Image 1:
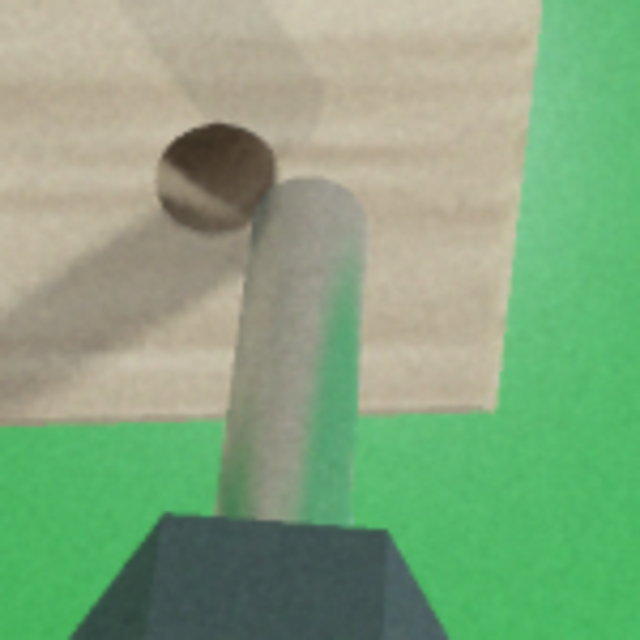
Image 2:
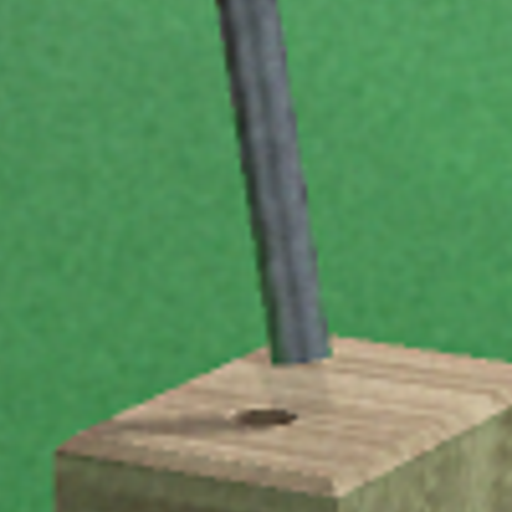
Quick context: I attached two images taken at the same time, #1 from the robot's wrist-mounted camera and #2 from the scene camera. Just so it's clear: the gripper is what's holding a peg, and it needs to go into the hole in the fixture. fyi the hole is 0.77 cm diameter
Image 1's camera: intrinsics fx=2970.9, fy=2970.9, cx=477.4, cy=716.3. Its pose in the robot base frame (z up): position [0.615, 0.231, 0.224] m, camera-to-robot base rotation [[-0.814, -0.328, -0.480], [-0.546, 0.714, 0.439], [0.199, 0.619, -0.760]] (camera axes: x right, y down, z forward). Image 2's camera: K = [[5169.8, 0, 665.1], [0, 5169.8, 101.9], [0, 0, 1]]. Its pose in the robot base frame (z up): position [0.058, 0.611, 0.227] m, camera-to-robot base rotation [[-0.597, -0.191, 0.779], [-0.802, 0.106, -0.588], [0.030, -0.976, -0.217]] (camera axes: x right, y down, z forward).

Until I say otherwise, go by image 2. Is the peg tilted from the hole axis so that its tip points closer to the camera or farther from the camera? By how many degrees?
closer, 7°

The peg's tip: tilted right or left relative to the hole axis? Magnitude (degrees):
right, 9°

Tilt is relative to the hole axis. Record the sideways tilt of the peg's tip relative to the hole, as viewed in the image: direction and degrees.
Right, 9°

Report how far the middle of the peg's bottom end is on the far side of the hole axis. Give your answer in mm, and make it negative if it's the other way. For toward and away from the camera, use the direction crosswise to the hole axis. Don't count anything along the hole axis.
-2

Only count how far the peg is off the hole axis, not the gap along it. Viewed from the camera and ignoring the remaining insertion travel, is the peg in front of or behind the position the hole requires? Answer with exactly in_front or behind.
in_front
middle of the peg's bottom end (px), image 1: (310, 229)
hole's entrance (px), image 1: (215, 180)
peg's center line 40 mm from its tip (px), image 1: (274, 597)
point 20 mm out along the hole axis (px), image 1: (261, 347)
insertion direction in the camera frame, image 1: [-0.20, -0.62, 0.76]
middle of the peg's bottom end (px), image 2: (301, 359)
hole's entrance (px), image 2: (262, 417)
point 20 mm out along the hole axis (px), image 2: (264, 251)
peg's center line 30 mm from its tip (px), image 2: (262, 105)
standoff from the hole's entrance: 8 mm
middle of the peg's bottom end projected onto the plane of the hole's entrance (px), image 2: (300, 421)
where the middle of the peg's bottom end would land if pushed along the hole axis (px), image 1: (291, 170)
